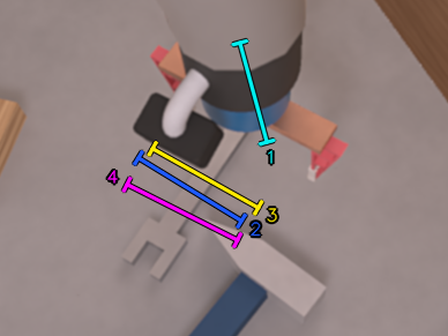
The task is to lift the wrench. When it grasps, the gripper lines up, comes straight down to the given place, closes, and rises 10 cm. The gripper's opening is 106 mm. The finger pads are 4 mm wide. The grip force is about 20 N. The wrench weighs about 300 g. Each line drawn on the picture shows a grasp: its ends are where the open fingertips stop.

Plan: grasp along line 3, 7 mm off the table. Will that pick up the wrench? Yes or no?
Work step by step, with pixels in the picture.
Open fingertips: (152, 148) and (258, 207)
Way in: clear.
The fingers overlap it by 3 mm from their tips.
Width at the pads: 16 mm
Once gripped, the pads press on it head-on.
Weight: about 300 g
Center of mass: (203, 179), 1 mm horizontally from the middle of where it's gripped
The pads can hold that.
Answer: Yes
